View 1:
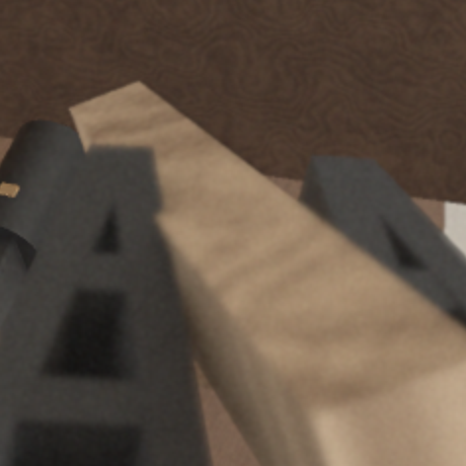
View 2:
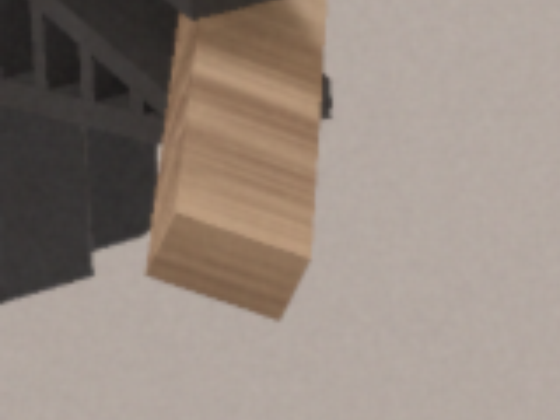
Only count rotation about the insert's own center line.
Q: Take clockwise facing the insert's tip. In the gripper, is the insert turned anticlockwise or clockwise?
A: clockwise
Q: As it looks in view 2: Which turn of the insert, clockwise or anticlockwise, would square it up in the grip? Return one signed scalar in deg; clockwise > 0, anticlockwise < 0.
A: -24
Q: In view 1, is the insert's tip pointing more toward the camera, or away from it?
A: away
